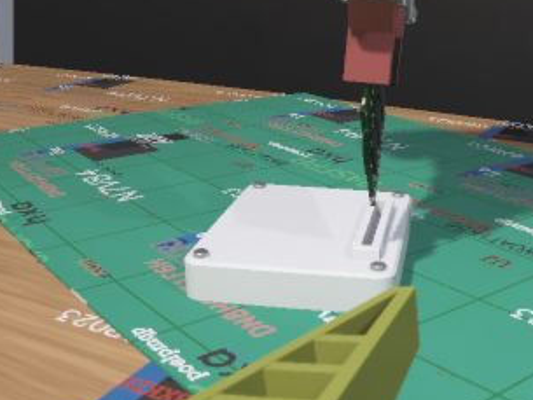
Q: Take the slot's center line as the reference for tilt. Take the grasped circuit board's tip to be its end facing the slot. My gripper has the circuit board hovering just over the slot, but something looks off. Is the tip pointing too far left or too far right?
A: Too far right.
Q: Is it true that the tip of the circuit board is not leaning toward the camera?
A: Yes
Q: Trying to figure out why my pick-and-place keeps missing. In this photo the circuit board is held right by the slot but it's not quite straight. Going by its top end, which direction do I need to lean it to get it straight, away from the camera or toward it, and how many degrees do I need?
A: Away from the camera, 25.0°
